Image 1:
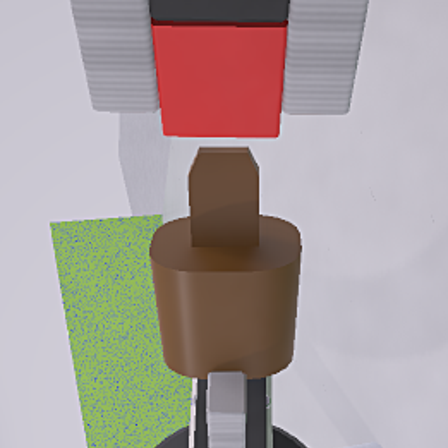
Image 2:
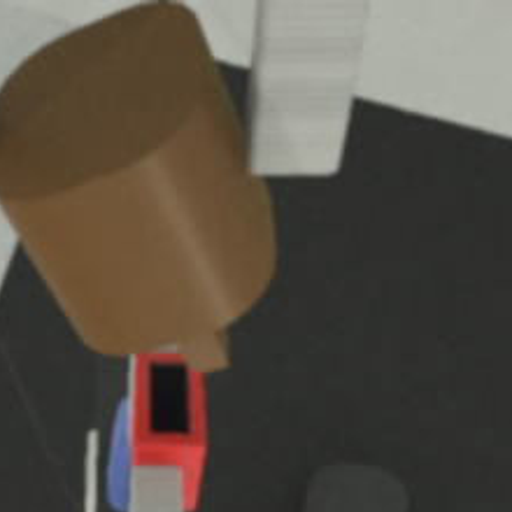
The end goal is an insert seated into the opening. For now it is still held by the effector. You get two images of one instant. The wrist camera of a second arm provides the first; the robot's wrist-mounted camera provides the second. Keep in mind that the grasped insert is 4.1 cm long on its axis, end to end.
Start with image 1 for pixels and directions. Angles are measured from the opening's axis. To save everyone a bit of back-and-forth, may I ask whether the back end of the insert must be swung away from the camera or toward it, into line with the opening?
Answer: Away
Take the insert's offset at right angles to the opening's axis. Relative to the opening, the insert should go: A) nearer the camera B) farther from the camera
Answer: A
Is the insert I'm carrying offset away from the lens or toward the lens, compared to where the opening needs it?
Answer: It's offset away from the lens.
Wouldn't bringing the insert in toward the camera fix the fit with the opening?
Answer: Yes
